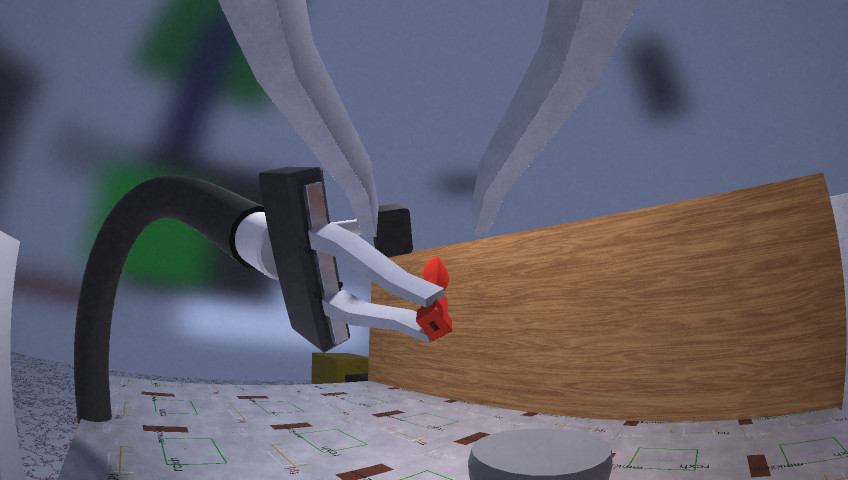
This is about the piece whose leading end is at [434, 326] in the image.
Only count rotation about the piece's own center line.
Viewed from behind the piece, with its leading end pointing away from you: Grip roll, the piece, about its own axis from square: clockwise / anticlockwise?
Clockwise
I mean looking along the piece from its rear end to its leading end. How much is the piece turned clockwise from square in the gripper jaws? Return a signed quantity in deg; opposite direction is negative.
+30.1
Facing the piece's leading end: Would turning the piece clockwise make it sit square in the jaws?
Yes
